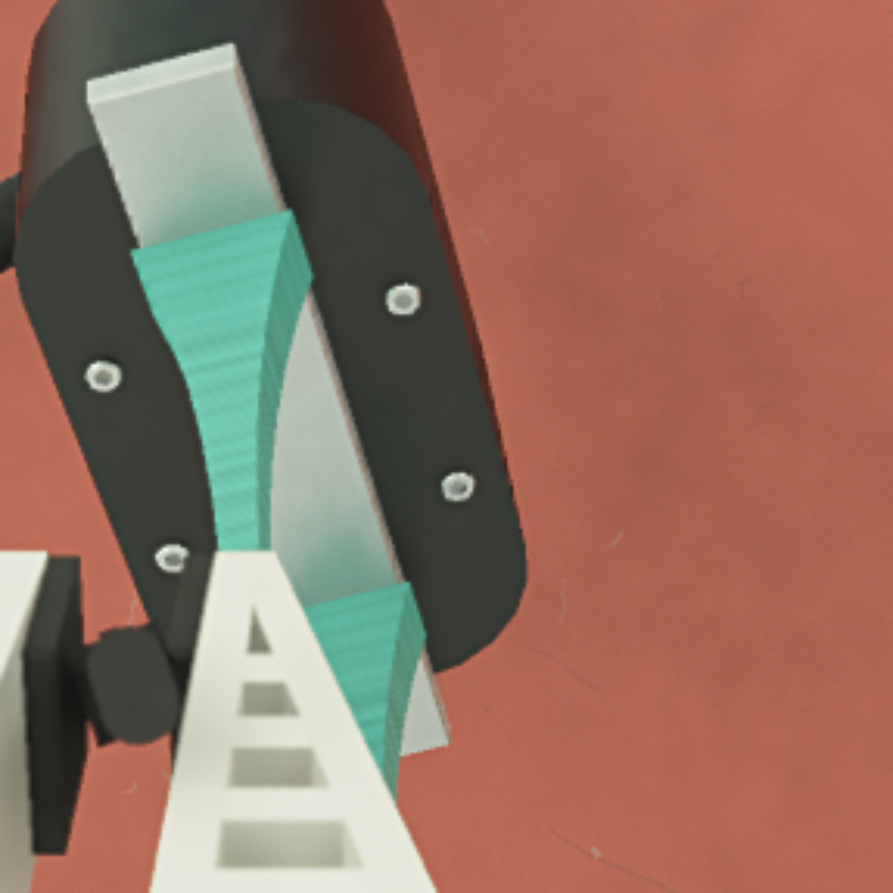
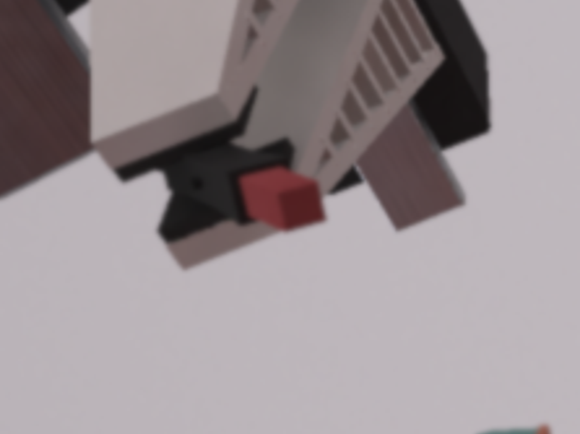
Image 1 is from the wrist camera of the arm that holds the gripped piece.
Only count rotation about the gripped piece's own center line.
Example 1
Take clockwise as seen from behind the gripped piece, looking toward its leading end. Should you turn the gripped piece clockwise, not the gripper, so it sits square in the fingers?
Yes
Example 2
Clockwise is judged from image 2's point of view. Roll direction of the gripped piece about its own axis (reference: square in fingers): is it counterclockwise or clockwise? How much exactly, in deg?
Clockwise, 19°
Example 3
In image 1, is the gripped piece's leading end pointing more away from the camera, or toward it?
Away
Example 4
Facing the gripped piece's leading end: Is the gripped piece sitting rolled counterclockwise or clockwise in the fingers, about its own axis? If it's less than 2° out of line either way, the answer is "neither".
Clockwise
